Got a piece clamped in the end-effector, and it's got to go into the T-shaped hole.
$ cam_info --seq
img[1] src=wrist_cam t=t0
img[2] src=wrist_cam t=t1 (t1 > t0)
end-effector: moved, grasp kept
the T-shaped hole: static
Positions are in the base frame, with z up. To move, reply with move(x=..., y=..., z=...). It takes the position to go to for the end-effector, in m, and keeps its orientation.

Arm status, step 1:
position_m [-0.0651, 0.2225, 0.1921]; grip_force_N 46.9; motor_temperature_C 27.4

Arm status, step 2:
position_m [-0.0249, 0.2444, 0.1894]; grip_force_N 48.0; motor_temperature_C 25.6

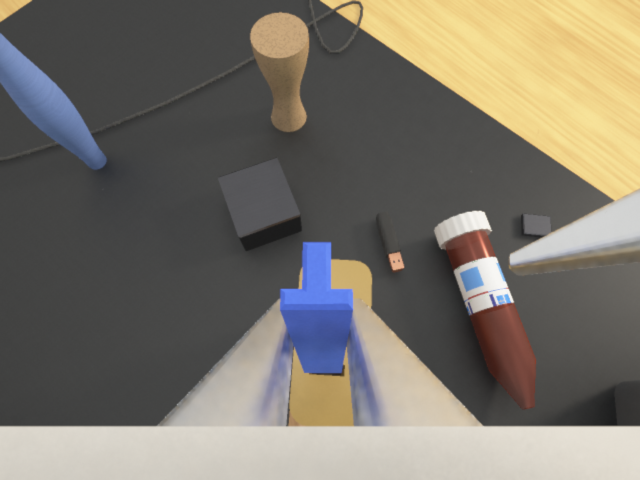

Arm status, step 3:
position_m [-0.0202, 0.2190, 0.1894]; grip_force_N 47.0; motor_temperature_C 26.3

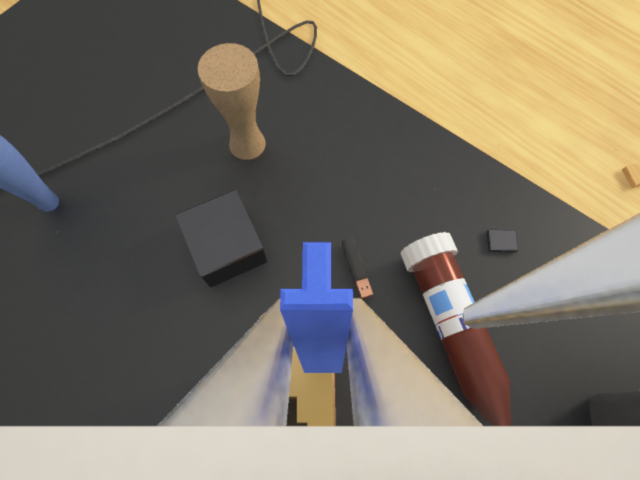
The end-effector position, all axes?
[-0.0202, 0.2190, 0.1894]

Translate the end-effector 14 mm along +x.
move(x=-0.0062, y=0.2190, z=0.1894)
